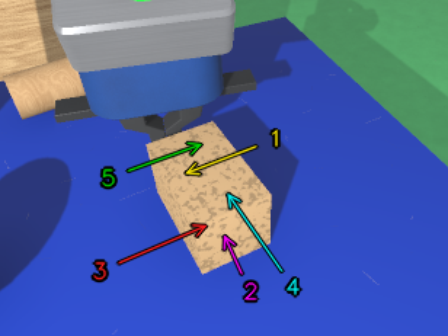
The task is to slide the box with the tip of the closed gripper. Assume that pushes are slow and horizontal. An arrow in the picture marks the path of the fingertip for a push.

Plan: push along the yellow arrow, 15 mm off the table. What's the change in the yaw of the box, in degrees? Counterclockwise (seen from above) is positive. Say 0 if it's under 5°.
49

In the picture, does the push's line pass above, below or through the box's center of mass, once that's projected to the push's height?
Above it

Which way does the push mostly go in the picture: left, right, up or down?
left
